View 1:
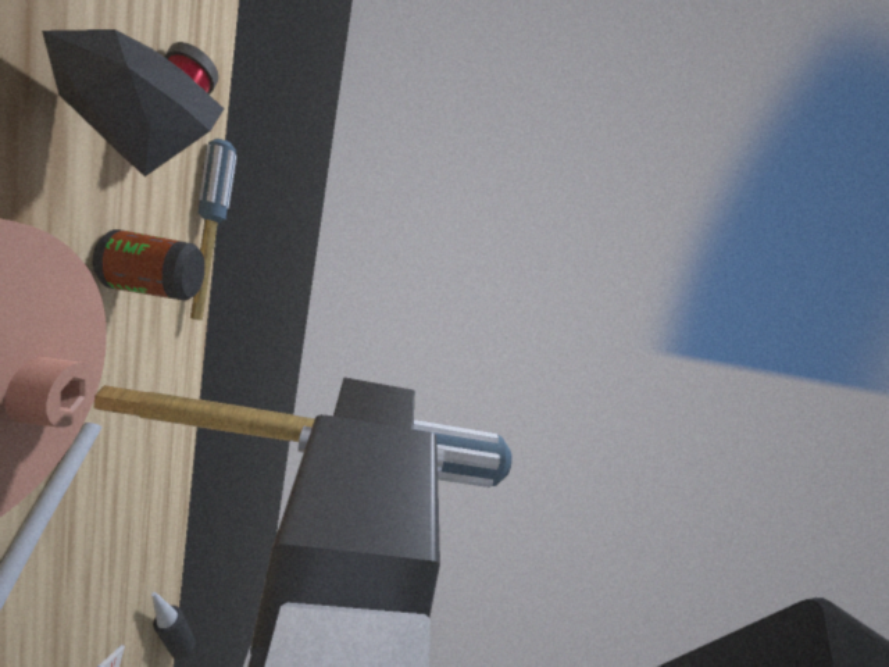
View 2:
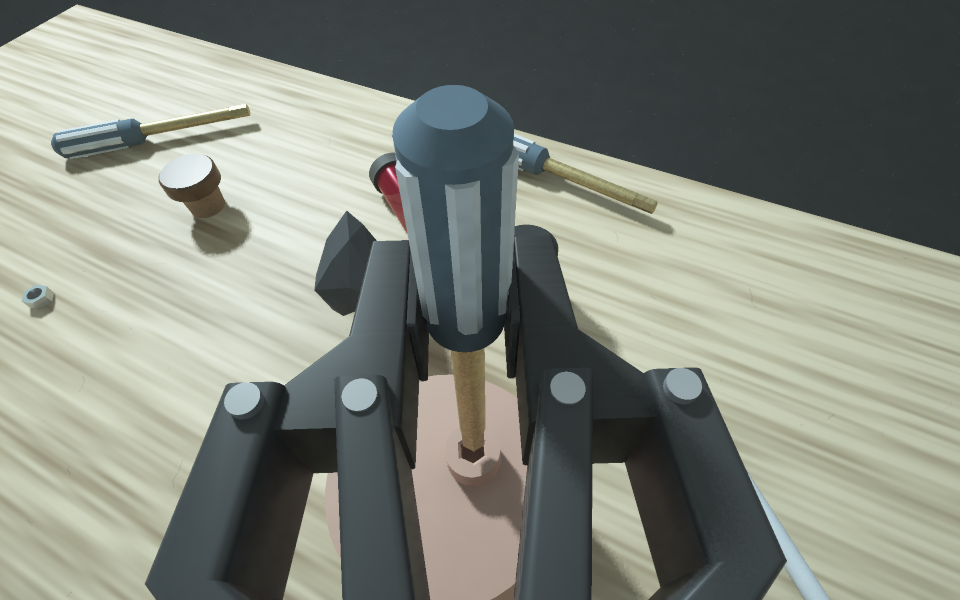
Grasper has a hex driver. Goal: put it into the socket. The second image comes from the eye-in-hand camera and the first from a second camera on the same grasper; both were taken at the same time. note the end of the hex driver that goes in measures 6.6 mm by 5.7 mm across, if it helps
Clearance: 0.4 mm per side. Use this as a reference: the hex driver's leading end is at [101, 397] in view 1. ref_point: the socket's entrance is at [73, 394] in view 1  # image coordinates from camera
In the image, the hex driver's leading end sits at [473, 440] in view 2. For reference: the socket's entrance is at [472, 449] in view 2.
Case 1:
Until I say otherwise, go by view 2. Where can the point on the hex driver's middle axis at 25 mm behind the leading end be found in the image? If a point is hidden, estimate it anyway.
[471, 402]

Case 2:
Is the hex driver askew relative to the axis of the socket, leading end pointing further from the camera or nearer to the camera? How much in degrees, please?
1.3° further

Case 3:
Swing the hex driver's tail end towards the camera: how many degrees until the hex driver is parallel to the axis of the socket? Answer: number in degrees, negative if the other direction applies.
-1.3

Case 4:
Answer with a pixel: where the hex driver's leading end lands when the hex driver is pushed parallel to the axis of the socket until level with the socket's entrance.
[474, 447]

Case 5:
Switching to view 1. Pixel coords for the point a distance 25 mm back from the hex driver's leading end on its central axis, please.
[211, 415]

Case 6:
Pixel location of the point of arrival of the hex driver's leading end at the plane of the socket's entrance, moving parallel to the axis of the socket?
[75, 394]

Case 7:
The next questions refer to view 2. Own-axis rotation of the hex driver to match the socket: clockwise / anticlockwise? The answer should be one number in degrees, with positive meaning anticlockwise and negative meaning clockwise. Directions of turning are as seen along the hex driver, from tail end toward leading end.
2.7

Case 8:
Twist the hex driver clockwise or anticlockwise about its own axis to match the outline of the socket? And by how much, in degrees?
2.7° anticlockwise

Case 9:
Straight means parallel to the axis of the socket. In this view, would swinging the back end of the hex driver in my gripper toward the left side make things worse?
No

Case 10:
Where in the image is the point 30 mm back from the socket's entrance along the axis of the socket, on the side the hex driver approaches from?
[465, 403]
